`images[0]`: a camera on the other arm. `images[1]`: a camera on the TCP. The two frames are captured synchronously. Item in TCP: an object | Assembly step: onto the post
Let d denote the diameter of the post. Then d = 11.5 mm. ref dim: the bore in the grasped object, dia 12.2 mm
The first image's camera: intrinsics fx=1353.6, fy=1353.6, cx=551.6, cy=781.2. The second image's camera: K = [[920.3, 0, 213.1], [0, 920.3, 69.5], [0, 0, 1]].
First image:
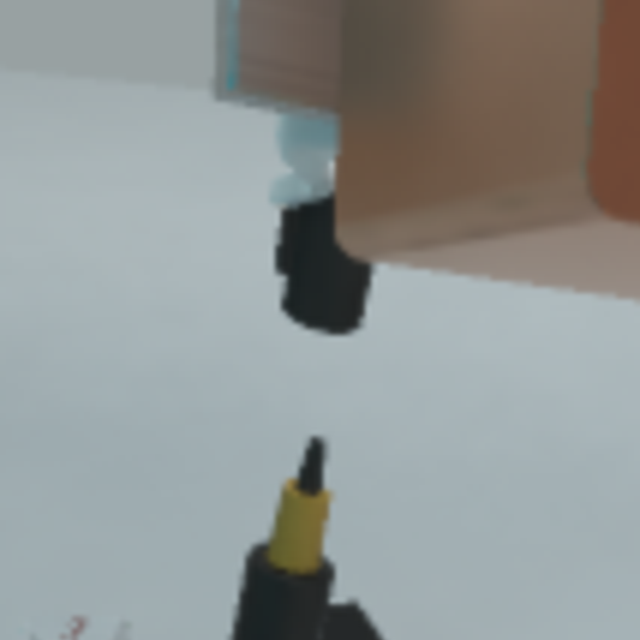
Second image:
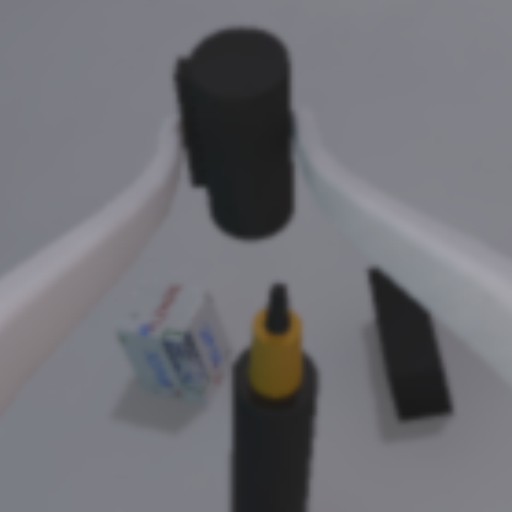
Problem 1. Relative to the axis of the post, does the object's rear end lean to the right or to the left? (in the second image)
left
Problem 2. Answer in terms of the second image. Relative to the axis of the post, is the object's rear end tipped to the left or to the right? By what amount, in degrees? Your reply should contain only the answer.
left, 4°
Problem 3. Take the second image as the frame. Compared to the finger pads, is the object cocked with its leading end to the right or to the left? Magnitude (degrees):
right, 1°
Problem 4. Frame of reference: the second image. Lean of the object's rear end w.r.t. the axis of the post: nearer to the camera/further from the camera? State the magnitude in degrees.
nearer, 10°
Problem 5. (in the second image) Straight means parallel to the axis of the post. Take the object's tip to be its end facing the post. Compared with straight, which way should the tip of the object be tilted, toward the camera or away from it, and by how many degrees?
Toward the camera, 10°
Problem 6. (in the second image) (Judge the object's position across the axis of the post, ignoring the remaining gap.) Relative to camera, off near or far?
Near
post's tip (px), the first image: (318, 440)
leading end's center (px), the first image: (321, 314)
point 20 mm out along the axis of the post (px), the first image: (338, 346)
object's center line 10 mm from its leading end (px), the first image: (330, 265)
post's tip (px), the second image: (278, 289)
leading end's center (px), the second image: (252, 205)
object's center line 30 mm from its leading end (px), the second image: (241, 94)
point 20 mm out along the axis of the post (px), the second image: (282, 217)
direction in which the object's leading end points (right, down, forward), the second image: [0.08, 0.70, 0.71]
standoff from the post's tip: 26.4 mm
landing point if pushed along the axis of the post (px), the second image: (250, 302)
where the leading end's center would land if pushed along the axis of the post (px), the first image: (295, 442)
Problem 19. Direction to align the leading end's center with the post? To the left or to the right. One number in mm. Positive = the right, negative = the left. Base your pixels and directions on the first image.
4.4
